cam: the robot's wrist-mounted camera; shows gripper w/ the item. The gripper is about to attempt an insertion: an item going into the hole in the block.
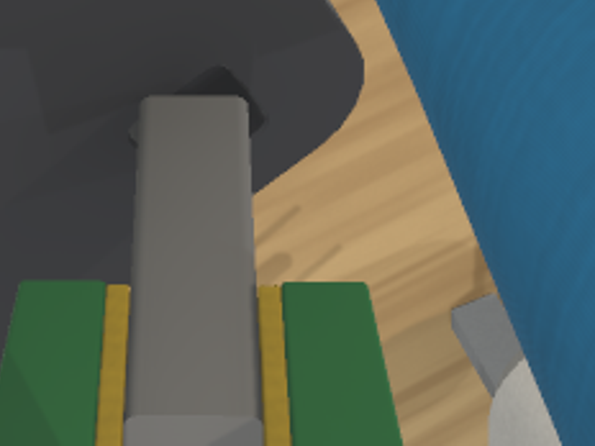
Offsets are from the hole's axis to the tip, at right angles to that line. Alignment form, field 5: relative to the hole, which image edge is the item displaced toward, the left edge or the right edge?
Left edge

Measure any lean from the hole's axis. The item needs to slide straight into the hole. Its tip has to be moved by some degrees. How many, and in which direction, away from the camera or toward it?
11 degrees, toward the camera.

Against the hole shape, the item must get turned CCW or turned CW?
CCW

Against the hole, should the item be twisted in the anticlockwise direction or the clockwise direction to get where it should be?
anticlockwise

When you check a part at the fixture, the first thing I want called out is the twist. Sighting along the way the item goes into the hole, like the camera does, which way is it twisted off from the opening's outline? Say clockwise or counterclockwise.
clockwise

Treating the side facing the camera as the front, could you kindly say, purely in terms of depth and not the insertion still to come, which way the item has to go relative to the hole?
Toward the back

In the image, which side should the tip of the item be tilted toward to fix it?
Left

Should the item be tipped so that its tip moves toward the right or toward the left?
Its tip should move toward the left.
